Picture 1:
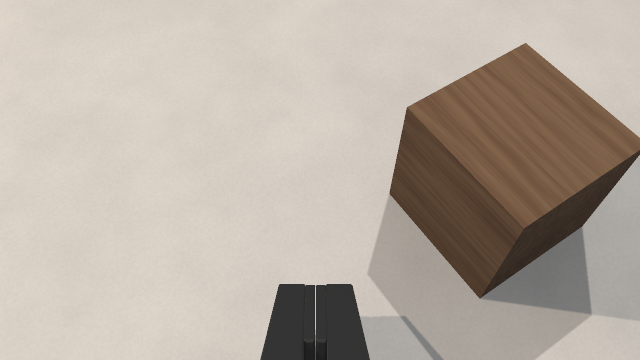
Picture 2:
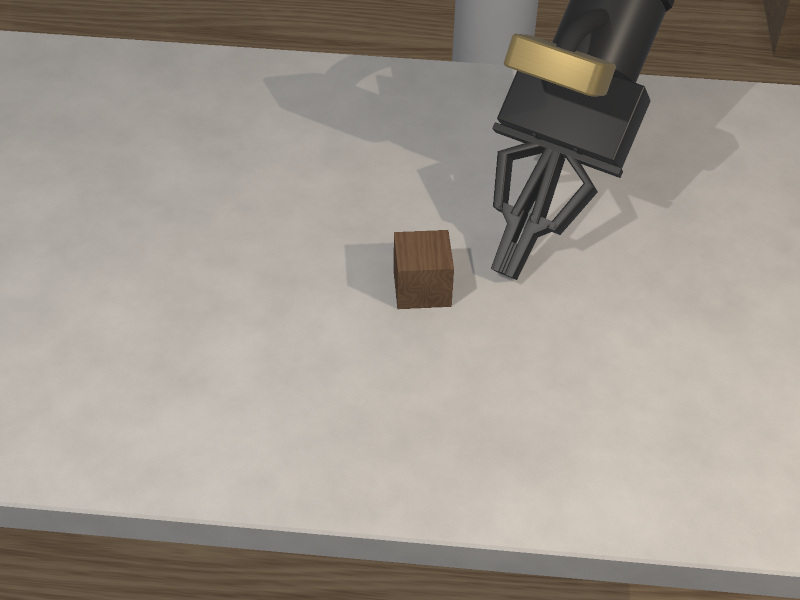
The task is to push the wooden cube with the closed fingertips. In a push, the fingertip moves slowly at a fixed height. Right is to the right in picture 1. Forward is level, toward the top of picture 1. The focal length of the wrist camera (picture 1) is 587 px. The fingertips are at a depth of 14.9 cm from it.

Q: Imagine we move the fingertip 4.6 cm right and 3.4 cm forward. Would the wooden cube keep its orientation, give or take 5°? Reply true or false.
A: true
